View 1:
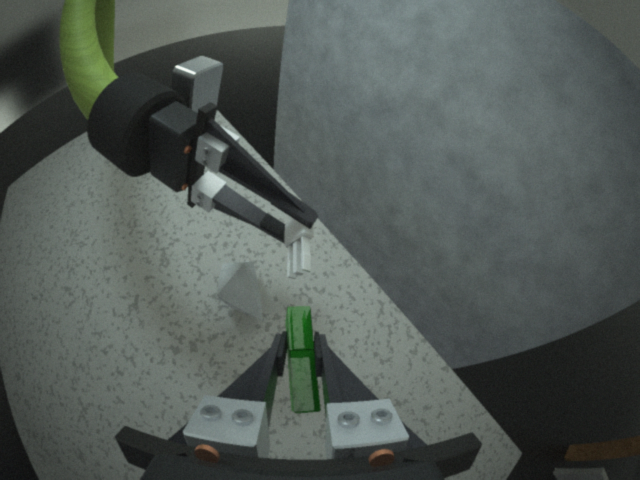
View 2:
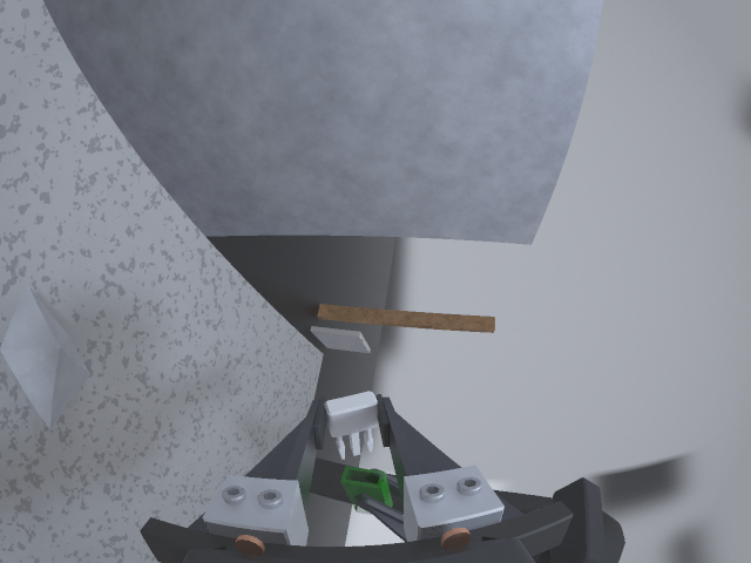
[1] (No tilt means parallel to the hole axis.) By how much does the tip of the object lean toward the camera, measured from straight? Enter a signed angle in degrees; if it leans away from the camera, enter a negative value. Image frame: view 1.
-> -6°
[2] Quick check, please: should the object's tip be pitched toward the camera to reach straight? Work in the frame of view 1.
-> Yes
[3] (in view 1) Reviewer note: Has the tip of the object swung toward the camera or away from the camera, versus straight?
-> The tip has swung 6° away from the camera.
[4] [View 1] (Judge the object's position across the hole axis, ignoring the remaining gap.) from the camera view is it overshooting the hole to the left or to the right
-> to the right
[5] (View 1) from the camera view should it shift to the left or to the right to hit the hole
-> to the left
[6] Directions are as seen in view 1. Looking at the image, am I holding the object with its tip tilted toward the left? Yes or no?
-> Yes
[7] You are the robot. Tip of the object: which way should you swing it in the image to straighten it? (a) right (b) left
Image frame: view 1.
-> a
